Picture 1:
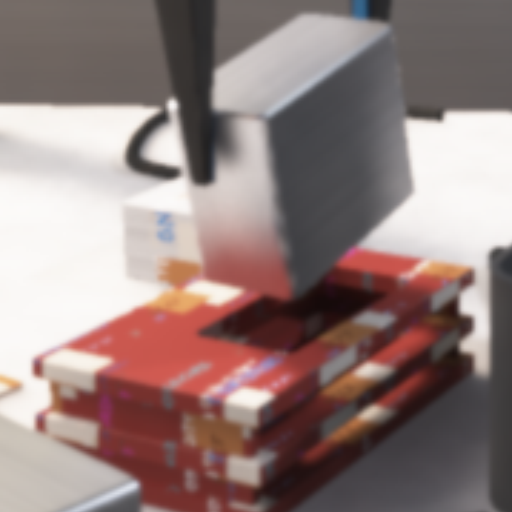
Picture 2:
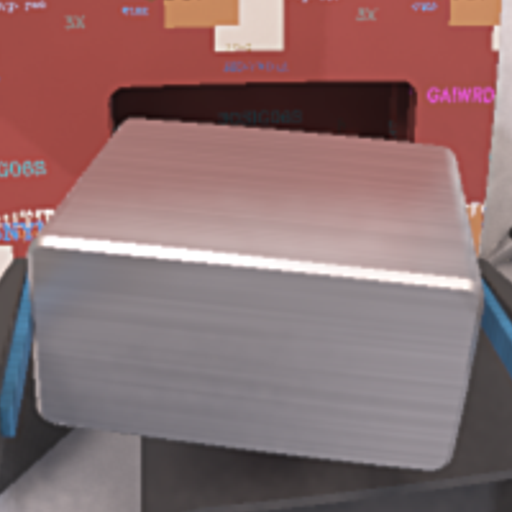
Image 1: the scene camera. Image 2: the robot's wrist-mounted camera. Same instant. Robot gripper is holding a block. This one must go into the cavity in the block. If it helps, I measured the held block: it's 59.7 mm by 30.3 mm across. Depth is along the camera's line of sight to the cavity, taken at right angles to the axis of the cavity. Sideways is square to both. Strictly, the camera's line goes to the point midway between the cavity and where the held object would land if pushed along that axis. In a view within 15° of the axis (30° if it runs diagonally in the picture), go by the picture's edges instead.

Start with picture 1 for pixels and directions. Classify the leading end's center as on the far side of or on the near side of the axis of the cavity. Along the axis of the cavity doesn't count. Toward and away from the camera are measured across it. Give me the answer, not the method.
near side

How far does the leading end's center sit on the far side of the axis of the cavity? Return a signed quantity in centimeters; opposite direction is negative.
-0.1

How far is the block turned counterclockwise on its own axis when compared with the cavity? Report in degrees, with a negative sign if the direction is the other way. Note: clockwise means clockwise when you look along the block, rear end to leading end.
-2

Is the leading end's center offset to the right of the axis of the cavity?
yes

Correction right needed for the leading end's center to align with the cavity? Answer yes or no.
no

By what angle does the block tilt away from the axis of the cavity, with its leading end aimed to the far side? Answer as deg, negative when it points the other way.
+11

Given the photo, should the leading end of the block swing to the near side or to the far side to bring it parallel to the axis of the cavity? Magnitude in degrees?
11° to the near side
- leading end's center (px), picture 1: [314, 236]
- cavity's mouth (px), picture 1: [307, 305]
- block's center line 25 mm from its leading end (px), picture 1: [300, 153]
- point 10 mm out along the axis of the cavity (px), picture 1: [306, 270]
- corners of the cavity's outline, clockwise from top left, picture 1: [189, 334], [321, 263], [414, 279], [291, 355]
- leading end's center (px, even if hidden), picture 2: [281, 209]
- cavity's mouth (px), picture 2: [265, 158]
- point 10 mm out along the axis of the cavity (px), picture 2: [271, 176]
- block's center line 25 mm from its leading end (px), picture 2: [267, 271]
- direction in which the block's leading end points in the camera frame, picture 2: [0.22, -0.46, 0.86]
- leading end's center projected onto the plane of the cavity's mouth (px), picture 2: [268, 169]
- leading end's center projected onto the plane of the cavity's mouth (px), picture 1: [316, 306]
